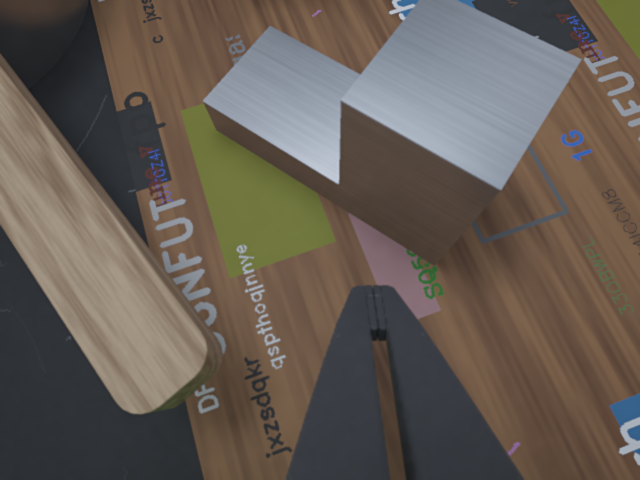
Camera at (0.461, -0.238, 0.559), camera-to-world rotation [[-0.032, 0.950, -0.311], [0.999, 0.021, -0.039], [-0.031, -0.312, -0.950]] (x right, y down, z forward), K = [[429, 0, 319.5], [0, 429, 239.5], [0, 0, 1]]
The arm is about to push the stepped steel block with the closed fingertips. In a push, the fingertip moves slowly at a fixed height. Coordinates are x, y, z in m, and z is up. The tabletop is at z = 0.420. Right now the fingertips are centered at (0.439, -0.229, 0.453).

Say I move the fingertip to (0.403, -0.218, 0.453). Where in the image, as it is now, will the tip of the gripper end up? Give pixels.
(408, 163)

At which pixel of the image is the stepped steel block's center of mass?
(388, 137)

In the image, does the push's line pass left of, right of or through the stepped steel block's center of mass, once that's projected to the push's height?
Right of it

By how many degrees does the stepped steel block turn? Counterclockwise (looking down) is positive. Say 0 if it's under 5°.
10

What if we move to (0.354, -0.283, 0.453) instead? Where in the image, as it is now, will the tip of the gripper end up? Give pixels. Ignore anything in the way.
(200, 21)

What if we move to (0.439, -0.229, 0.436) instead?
(367, 302)

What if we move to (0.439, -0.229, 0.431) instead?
(365, 305)

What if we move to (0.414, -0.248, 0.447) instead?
(303, 205)

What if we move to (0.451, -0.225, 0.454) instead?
(386, 337)
